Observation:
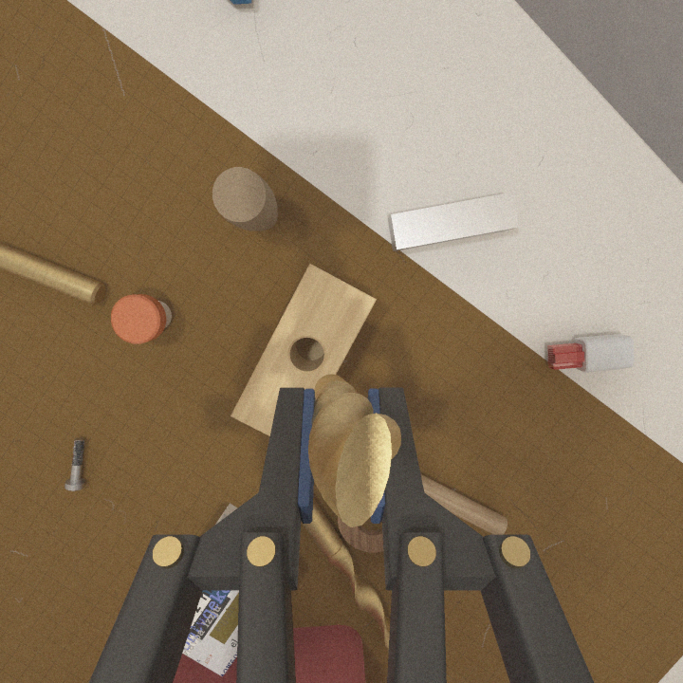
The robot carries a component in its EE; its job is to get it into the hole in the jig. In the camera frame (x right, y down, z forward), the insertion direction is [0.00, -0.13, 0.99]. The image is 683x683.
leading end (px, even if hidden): (331,390)
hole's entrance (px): (306,354)
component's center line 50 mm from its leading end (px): (336,403)
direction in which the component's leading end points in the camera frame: [-0.05, 0.04, 1.00]
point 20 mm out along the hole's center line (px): (303,362)
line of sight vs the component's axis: 4.1 deg
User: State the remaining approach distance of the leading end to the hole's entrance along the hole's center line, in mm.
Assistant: Unclear when looking along the axis: about 27 to 49 mm. A look from the side would help.
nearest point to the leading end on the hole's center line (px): (299,371)
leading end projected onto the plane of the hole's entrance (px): (333,370)
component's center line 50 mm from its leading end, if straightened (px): (327,433)
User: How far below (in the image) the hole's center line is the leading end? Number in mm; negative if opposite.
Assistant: 7.2
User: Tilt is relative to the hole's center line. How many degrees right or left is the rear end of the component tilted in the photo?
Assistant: 2.8° right.
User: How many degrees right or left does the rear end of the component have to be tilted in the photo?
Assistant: 2.8° left.
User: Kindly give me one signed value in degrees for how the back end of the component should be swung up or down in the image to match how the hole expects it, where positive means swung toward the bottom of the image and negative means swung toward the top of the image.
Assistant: +9.4°
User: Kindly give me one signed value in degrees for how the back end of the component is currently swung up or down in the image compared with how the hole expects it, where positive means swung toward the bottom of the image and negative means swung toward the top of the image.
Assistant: -9.4°
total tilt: 9.8 deg
